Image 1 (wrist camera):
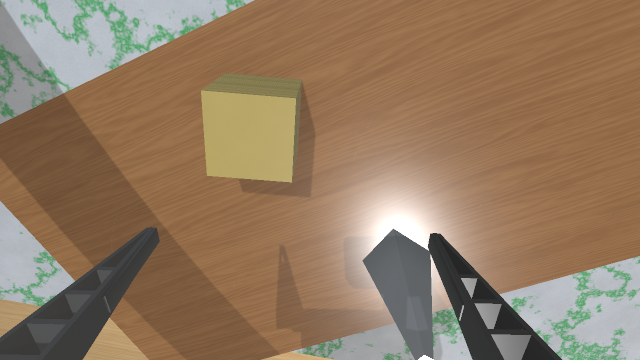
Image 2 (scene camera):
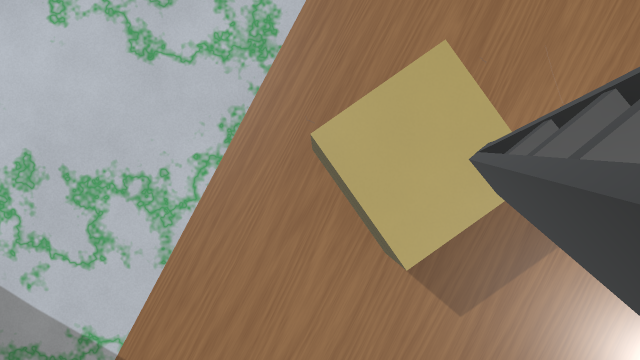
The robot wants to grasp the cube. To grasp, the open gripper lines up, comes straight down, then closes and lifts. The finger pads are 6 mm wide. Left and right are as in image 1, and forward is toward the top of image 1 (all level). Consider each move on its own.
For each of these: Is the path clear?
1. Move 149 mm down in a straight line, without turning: No.
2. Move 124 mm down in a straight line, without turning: No.
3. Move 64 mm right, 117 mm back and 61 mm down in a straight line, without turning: Yes.
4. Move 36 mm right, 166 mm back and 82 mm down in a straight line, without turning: No.
